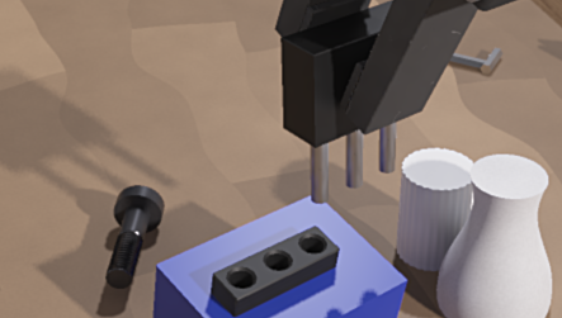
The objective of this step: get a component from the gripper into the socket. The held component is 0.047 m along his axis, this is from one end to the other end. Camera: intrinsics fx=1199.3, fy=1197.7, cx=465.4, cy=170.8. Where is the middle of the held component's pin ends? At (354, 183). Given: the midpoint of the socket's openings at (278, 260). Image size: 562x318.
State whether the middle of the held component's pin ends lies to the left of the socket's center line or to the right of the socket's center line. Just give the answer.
Right

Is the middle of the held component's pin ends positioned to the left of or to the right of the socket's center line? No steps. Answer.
Right

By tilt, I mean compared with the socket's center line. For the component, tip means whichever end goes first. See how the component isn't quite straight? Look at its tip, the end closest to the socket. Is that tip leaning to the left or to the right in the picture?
Right

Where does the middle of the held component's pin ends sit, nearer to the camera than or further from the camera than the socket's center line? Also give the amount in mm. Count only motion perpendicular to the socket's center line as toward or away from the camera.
Further, 16.3 mm

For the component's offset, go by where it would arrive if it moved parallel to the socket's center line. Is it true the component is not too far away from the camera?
No

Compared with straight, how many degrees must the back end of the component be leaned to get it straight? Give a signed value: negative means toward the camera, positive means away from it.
-9°

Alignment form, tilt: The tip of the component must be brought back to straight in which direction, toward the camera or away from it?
The tip must be brought back 9° away from the camera.
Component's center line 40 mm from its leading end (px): (354, 52)
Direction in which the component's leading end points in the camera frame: [-0.05, 0.85, 0.53]

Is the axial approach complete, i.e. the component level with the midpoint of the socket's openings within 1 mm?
No
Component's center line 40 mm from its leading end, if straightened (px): (378, 67)
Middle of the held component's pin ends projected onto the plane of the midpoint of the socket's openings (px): (344, 229)
